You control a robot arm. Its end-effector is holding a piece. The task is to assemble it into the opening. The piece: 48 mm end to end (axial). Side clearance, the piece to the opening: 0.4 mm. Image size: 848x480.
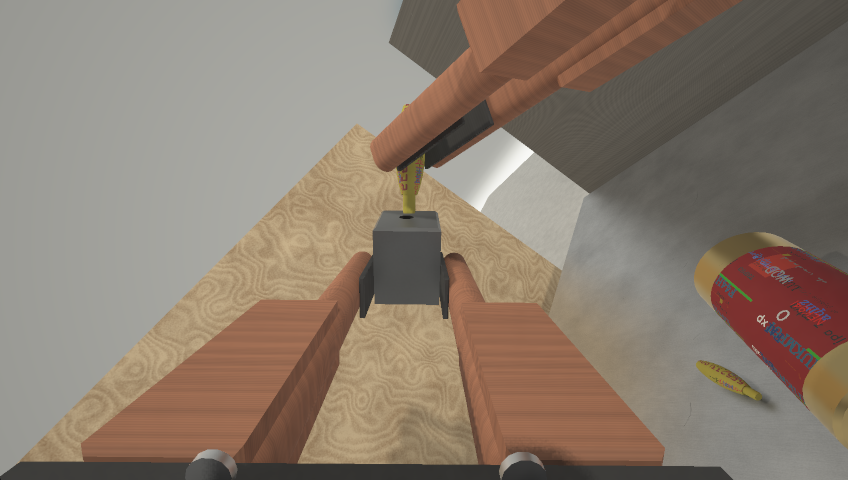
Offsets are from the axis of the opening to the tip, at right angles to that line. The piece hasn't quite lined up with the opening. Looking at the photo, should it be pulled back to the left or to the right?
It should be pulled back to the left.
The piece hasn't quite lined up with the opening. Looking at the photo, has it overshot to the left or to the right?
It has overshot to the right.
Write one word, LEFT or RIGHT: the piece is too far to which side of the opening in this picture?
RIGHT
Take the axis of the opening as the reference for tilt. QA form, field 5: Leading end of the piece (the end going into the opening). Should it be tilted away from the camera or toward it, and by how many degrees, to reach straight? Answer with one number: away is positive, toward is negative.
14°
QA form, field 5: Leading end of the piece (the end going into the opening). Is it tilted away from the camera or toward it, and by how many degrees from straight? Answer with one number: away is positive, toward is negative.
-14°
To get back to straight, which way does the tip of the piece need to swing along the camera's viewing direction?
Away from the camera
